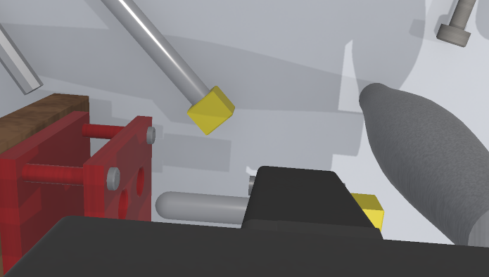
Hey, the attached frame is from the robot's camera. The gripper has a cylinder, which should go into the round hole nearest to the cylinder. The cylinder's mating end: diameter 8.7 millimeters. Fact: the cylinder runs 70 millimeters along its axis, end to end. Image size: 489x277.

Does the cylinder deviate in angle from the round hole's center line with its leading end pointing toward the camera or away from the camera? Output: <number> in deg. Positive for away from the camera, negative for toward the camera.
-2
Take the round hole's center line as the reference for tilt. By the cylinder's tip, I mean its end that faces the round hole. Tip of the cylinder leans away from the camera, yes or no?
No
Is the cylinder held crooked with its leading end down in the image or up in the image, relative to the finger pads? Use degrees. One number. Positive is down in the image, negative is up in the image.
-1
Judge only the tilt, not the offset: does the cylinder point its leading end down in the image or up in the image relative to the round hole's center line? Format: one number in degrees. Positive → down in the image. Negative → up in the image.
-1
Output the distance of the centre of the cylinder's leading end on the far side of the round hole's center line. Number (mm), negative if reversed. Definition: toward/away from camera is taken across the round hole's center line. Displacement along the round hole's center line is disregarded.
2.7
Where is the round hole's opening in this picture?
(123, 205)
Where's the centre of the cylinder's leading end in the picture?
(155, 204)
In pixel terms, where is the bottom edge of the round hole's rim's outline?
(121, 221)
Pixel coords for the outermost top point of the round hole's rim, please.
(125, 189)
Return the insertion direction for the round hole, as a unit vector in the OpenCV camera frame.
[-1.00, -0.07, -0.05]
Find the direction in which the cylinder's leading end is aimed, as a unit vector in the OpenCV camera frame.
[-0.99, -0.09, -0.08]
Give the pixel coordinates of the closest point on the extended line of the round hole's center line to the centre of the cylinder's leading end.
(153, 207)
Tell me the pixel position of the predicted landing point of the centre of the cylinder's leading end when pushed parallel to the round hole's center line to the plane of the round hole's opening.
(125, 202)
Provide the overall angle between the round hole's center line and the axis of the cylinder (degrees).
2
